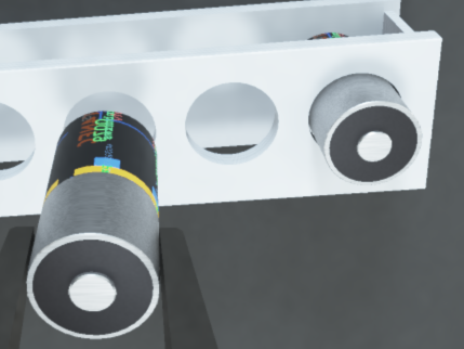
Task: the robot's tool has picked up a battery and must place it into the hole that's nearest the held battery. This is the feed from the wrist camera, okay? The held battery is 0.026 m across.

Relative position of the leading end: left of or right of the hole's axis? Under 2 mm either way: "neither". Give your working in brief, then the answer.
Leading end at (106, 155), hole at (109, 133)
Gap along the axis ≈ 24.7 mm
Pushed straight in, it lands at (109, 110)
Its miss has a component of 1.9 px left
Scale that way ≈ 3.45 px/mm
Offset = 1.9 / 3.45 = 0.6 mm
Answer: neither
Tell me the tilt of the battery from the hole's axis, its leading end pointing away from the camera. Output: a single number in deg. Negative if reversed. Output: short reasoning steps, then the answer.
Leading end at (106, 155)
50 mm back along its center line: (92, 289)
If it were straight, that would be at (98, 289)
The difference has a component of 0.5 px farther from the camera
At about 4.07 px/mm, that's 0.5 / 4.07 = 0.1 mm
Its back end leans asin(0.1 / 50) = 0° that way
Answer: 0
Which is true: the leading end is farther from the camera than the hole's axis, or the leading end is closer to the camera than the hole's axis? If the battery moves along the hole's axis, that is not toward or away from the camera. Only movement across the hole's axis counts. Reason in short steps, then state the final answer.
Leading end at (106, 155), hole at (109, 133)
Gap along the axis ≈ 24.7 mm
Pushed straight in, it lands at (109, 110)
Its miss has a component of 22.5 px closer to the camera
Scale that way ≈ 3.05 px/mm
Offset = 22.5 / 3.05 = 7.4 mm
Answer: closer
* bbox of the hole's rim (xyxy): [63, 91, 156, 173]
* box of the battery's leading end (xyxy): [55, 110, 156, 197]
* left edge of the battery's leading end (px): (55, 151)
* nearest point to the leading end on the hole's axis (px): (107, 179)
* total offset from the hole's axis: 7.4 mm
